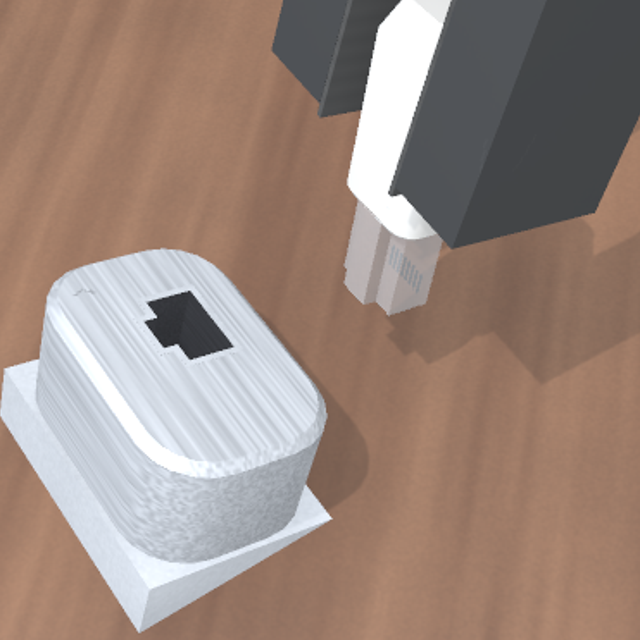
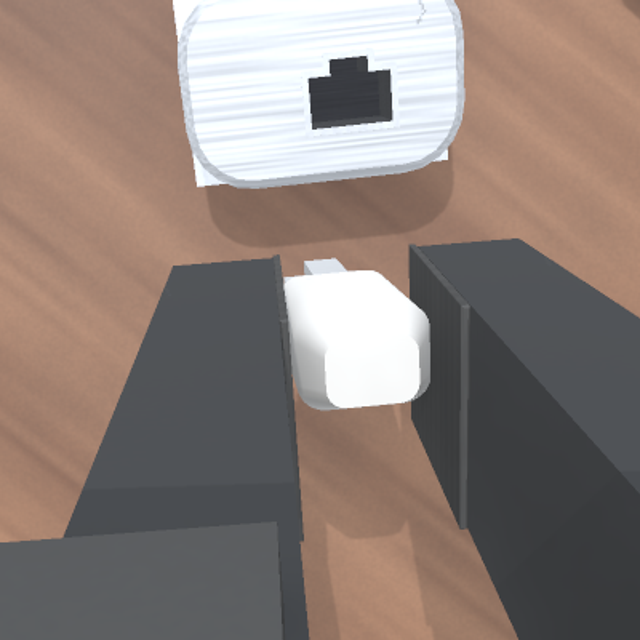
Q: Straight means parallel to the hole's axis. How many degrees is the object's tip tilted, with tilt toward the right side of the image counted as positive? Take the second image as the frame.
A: -3°

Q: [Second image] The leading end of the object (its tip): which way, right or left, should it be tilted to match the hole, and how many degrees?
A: Right, 3°

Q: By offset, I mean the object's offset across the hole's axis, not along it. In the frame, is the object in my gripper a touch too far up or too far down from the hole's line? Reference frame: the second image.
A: down

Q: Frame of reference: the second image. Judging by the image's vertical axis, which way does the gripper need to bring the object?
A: Up

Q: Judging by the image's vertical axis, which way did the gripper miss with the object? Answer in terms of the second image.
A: Down

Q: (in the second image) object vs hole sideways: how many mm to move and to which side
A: 4.1 mm, right

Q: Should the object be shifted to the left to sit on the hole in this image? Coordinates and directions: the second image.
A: No

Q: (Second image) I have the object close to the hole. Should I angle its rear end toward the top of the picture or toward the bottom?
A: Bottom

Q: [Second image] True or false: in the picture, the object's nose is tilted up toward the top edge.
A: False
